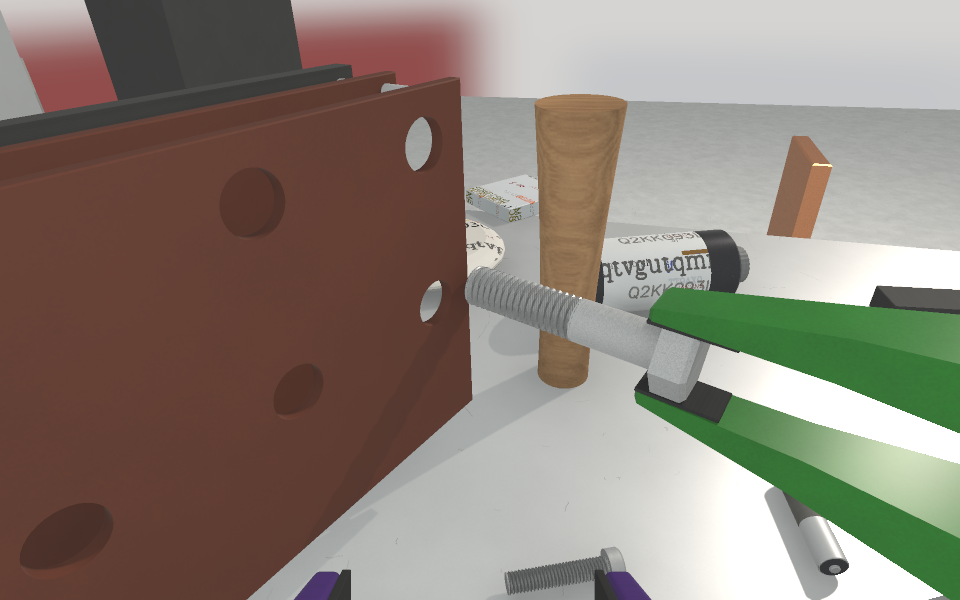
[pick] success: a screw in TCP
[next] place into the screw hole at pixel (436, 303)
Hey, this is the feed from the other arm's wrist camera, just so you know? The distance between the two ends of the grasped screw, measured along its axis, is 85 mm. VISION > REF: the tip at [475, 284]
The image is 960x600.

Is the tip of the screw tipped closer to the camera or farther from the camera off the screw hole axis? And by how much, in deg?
2 deg closer

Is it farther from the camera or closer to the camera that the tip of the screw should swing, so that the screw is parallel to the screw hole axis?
Farther

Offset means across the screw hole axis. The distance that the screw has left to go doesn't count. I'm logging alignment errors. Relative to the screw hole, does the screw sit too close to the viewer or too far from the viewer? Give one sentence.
It sits too far from the viewer.

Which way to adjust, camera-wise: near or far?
Near.

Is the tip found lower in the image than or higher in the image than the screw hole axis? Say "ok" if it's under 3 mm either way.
Higher

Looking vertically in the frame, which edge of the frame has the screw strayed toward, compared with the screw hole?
The top edge

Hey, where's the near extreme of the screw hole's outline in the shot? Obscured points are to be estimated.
[422, 298]

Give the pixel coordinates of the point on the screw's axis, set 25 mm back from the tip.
[531, 303]

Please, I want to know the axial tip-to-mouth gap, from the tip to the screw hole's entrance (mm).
1.8

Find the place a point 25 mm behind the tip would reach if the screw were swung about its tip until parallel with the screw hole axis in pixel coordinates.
[530, 303]

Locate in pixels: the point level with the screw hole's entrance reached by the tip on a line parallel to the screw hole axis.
[471, 283]
